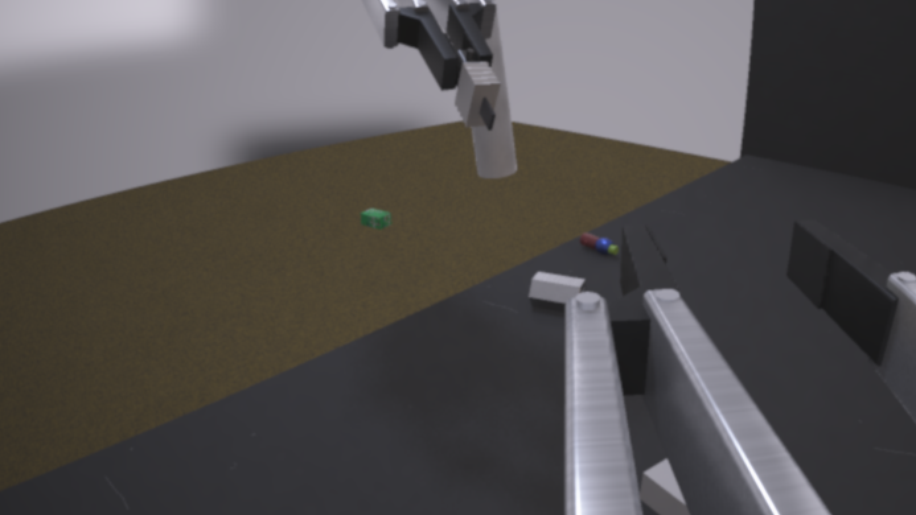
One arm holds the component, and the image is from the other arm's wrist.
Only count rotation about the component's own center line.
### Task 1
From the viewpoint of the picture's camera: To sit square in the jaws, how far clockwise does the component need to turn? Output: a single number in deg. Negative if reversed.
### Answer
-4
